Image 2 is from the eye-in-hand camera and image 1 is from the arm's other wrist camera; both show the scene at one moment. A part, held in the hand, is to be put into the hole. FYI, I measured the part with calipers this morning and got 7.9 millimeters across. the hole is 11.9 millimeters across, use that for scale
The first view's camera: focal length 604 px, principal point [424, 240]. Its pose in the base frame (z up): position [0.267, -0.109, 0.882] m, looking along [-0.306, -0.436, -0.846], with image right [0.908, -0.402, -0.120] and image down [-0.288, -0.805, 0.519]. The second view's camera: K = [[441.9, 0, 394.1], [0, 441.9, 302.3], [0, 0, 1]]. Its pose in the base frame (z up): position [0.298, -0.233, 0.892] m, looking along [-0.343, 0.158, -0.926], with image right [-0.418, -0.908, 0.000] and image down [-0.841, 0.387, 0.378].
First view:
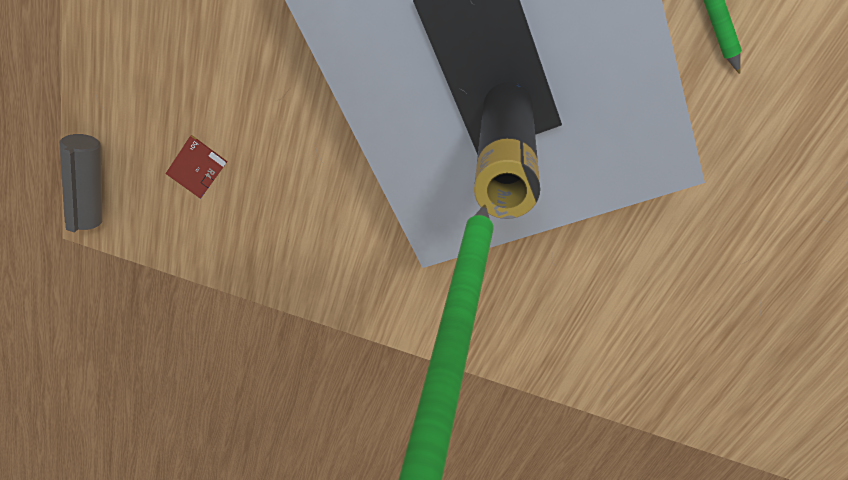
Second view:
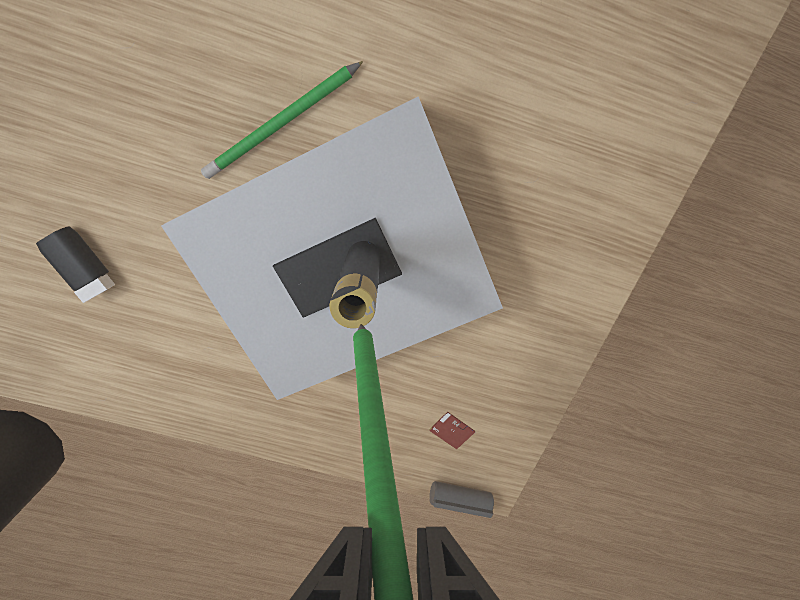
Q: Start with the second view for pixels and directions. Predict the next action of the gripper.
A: Swing the part's back end 8° left and 4° to the near side, pivoting on its leading end. Shift the part 5.0 mm left and 5.3 mm to the near side. Then slide it straight in.
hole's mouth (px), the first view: [506, 190]
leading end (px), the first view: [484, 205]
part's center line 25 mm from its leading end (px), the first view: [472, 259]
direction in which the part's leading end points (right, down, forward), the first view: [0.21, -0.61, 0.76]
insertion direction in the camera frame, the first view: [0.12, -0.52, 0.85]
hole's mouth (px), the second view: [352, 308]
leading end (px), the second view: [361, 324]
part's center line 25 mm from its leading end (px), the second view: [365, 358]
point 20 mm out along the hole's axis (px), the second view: [347, 328]
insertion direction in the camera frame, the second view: [0.00, -0.38, 0.93]
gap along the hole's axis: 3.3 mm
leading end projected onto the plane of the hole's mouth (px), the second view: [361, 321]
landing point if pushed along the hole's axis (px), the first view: [485, 200]
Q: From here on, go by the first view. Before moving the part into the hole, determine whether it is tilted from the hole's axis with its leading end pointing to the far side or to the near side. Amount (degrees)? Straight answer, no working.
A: near side, 7°
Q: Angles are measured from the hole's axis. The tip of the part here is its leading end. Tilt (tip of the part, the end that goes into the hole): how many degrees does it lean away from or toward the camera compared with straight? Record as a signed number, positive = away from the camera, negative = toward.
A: -7°
